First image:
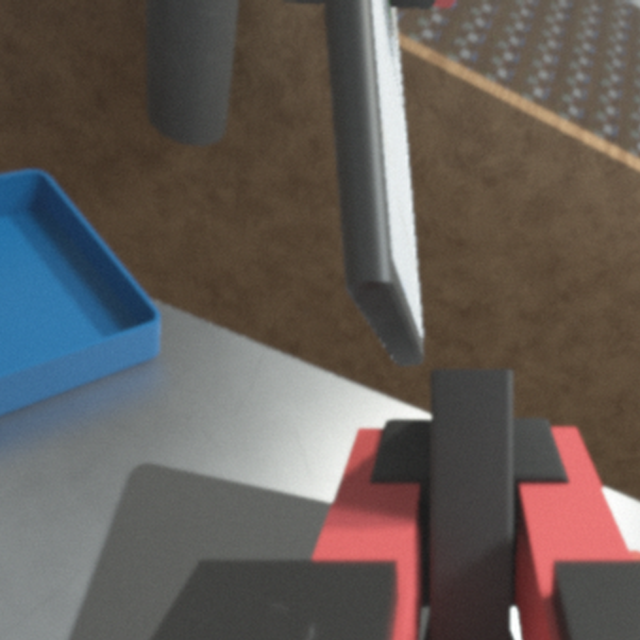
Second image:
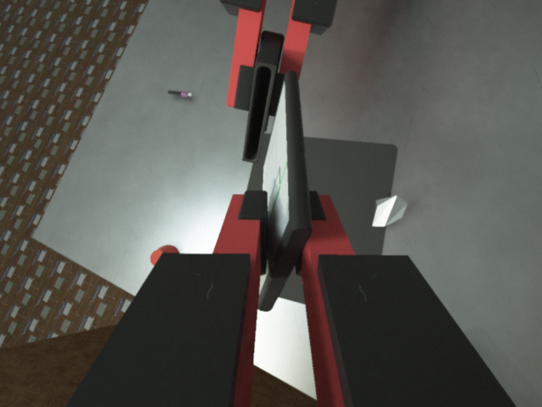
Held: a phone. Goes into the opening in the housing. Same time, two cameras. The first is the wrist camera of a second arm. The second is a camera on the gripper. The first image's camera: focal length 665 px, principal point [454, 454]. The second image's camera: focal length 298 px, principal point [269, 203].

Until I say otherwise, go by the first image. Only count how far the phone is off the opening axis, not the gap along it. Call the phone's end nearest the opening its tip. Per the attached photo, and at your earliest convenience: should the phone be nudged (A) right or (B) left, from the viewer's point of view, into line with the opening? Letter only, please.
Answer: A
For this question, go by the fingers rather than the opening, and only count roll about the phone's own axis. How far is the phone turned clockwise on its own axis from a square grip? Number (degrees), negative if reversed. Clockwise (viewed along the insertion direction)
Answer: 12
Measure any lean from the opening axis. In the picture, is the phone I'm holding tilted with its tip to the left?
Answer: No
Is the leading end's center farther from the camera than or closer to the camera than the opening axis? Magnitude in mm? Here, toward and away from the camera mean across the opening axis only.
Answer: Closer, 6.3 mm
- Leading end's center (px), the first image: [394, 337]
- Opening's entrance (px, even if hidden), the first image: [466, 398]
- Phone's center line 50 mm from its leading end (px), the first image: [374, 78]
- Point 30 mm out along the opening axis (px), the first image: [466, 249]
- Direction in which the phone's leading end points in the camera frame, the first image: [0.08, 1.00, -0.03]
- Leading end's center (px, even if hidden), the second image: [278, 125]
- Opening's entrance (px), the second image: [256, 120]
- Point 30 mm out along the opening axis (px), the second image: [250, 149]
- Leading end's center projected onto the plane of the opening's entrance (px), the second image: [280, 115]
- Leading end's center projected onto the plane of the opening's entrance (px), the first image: [394, 394]
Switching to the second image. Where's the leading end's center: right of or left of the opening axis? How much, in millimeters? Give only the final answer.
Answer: Right, 13.8 mm
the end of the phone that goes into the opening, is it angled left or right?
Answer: left
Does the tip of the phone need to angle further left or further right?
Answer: Further right
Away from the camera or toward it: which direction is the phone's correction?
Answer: Away from the camera.
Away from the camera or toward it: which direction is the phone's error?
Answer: Toward the camera.
